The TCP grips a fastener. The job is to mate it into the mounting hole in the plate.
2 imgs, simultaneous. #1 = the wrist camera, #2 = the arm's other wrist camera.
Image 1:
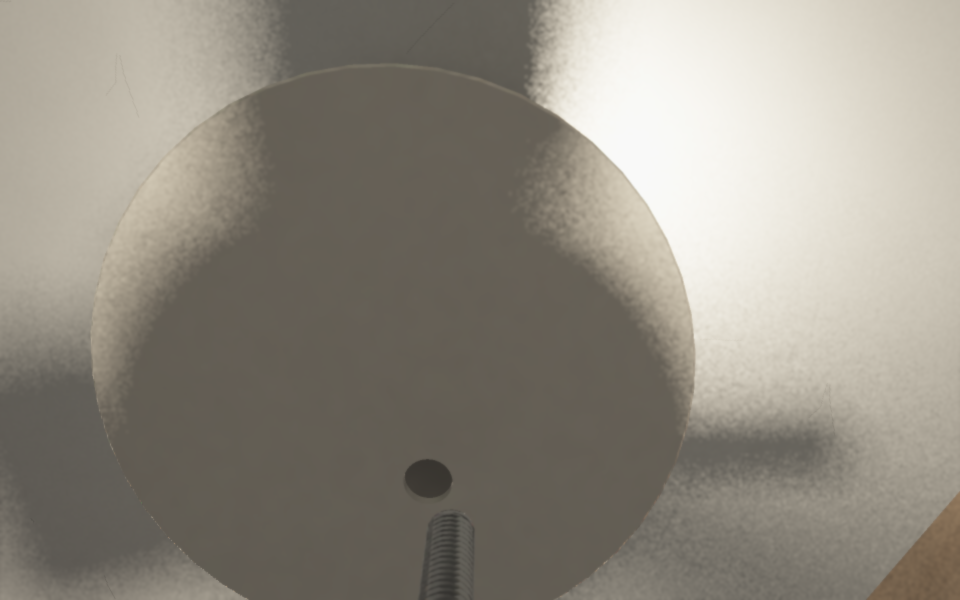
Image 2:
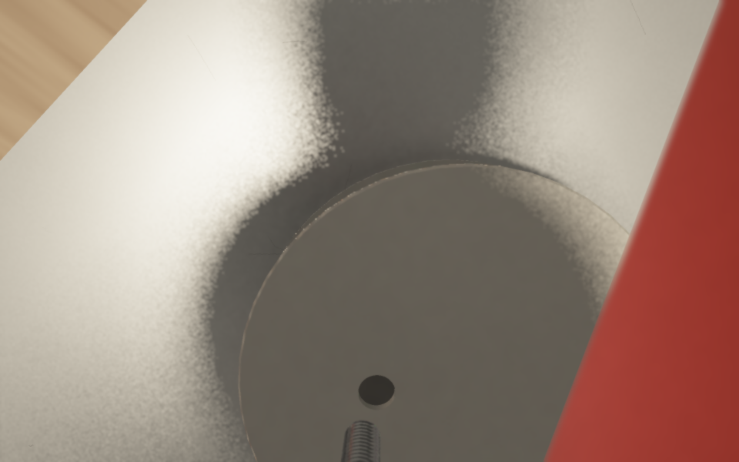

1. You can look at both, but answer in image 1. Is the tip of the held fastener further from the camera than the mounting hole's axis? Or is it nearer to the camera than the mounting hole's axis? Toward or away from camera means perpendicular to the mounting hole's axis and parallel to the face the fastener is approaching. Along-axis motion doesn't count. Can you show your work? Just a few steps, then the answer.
Image 1: tip at (451, 529), mounting hole at (427, 481)
Image 2: tip at (362, 435), mounting hole at (376, 392)
Let g be the gap along the axis, d the offset away from image 1's camera, and s the offset to the right in image 1
s ≈ 3.8 mm
In image 1 it looks 5.1 mm out along the axis: 0.47 g + 0.88 d - 0.04 s = 5.1
In image 2 it looks 6.5 mm out along the axis: 0.46 g - 0.39 d + 0.8 s = 6.5
Solving: g = 8.7 mm, d = 1.3 mm
Answer: Further

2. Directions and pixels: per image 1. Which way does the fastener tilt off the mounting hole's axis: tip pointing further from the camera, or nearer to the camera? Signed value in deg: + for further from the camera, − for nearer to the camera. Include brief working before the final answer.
If it were straight, the fastener would be seen about 32° from end-on
It's seen about 35° from end-on
Its rear end leans 35 - 32 = 3° further from the camera, so its tip points nearer to the camera
Answer: -3
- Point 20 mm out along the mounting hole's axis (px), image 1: (412, 572)
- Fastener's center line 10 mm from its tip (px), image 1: (447, 584)
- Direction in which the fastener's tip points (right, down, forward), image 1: [0.00, -0.28, 0.96]
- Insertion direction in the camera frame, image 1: [0.01, -0.23, 0.97]
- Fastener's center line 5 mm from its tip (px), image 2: (361, 453)
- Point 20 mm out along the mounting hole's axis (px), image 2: (381, 460)
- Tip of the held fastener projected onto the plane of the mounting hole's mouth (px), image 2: (362, 408)
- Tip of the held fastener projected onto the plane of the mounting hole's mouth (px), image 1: (454, 493)

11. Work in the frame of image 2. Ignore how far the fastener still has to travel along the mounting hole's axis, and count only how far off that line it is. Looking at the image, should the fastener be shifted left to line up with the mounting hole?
No

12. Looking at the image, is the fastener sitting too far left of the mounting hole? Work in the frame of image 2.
Yes

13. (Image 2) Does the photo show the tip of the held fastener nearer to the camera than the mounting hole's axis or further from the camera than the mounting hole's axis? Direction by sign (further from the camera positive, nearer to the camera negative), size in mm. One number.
2.9

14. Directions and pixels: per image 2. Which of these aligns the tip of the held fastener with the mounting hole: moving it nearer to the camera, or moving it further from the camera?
Nearer
